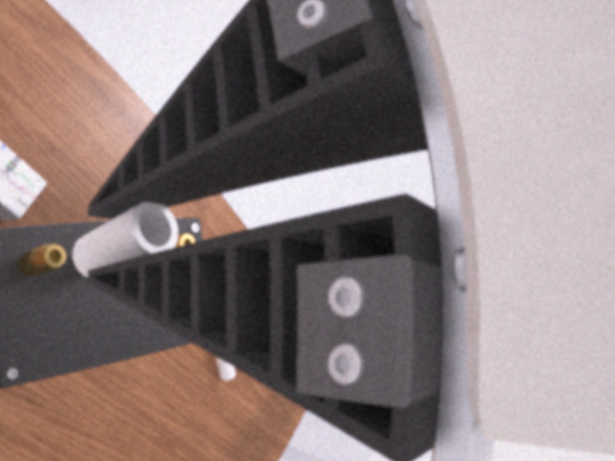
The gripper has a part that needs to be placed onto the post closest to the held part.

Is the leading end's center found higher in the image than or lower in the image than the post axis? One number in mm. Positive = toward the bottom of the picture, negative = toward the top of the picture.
3.8
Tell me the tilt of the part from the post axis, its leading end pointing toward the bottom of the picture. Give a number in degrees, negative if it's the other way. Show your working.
Leading end at (93, 257)
30 mm back along its center line: (143, 233)
If it were straight, that would be at (144, 244)
The difference has a component of 11.5 px toward the top of the picture
At about 3.6 px/mm, that's 11.5 / 3.6 = 3.2 mm
Its tail end leans asin(3.2 / 30) = 6° that way, so its leading end points toward the bottom of the picture
So: 6
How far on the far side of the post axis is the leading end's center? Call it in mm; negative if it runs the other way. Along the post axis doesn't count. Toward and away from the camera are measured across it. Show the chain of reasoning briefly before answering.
Leading end at (93, 257), post at (55, 255)
Gap along the axis ≈ 17.3 mm
Pushed straight on, it lands at (70, 262)
Its miss has a component of 13.0 px to the far side
Scale that way ≈ 2.49 px/mm
Offset = 13.0 / 2.49 = 5.2 mm
So: 5.2
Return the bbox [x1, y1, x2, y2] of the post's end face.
[44, 244, 65, 267]
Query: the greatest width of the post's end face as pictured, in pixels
23
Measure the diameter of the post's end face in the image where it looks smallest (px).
20
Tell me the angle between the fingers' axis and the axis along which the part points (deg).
7
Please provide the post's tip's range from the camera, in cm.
16.5 cm
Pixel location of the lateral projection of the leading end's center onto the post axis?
(76, 249)
